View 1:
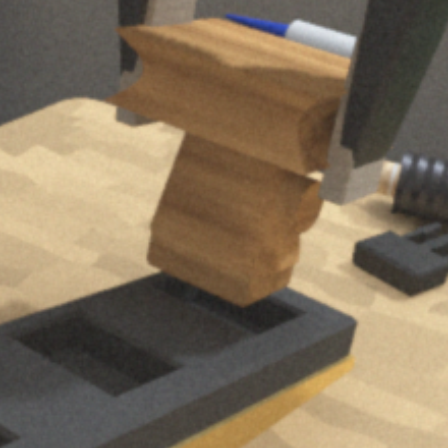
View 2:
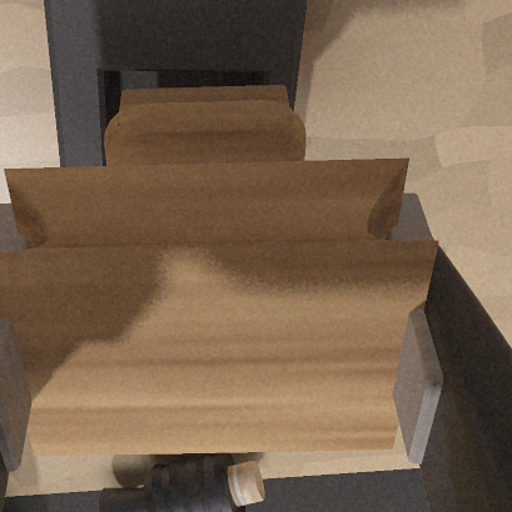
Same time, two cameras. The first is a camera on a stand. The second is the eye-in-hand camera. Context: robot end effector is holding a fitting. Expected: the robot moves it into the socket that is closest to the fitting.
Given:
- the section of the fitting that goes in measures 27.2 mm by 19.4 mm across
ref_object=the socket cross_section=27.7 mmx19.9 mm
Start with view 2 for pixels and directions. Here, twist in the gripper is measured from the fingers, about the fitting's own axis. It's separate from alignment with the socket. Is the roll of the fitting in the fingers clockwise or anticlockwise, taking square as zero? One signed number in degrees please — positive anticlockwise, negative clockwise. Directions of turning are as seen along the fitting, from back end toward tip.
0
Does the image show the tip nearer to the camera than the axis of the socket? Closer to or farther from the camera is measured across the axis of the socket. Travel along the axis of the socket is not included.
yes
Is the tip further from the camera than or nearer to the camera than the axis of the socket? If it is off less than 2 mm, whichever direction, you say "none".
none
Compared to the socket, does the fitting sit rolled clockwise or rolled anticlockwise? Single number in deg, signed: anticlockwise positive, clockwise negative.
3
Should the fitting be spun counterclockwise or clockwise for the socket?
Clockwise
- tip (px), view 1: (217, 276)
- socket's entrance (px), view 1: (229, 298)
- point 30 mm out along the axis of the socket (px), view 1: (255, 175)
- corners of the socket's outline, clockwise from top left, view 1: (156, 285), (208, 267), (302, 312), (253, 333)
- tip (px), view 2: (204, 133)
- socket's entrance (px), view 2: (182, 123)
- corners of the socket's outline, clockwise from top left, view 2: (103, 73), (264, 76), (255, 169), (108, 167)
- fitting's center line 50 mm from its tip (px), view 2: (210, 352)
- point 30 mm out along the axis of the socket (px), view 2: (181, 232)
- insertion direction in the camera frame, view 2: [0.00, -0.64, 0.77]
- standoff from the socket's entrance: 0.44 cm
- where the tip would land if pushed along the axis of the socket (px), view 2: (204, 119)
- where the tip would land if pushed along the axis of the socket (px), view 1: (213, 293)
